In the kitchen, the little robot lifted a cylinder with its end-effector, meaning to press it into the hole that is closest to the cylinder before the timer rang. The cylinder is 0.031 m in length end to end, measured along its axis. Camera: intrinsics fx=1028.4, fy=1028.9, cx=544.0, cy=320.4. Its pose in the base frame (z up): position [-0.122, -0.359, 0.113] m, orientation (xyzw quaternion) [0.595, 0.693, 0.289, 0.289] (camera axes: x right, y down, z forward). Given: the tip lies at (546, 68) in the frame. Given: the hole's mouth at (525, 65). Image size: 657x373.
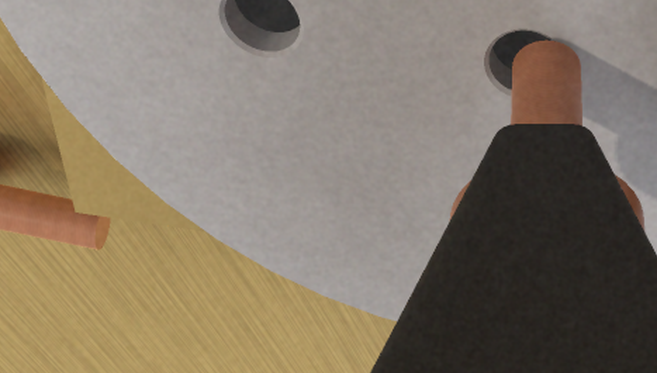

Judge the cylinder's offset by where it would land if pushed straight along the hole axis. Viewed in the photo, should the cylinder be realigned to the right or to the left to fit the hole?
Left
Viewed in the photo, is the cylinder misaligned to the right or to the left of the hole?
Right
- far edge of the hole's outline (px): (522, 95)
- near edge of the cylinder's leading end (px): (550, 40)
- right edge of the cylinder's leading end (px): (580, 70)
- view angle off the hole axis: 34.4°
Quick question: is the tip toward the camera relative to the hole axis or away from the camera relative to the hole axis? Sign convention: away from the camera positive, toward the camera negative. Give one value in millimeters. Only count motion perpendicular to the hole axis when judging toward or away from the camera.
-0.3
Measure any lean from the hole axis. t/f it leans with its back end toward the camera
false
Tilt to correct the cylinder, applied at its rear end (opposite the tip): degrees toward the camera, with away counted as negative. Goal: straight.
5.7°
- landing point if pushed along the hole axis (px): (546, 64)
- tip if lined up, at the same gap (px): (524, 68)
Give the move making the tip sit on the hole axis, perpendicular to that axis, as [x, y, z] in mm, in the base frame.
[0.4, -1.8, 0.0]
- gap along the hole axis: 0.5 mm
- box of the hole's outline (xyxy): [488, 32, 561, 95]
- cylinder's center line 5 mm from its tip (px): (546, 109)
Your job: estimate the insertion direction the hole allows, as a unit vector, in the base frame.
[0.00, 0.00, -1.00]
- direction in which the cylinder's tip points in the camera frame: [0.00, -0.81, 0.59]
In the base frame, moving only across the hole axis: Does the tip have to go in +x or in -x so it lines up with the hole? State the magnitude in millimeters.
0.4 mm +x
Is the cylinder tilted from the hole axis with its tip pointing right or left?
left
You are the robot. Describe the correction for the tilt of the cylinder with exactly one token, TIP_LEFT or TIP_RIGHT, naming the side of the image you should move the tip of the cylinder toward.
TIP_RIGHT
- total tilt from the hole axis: 6.9°
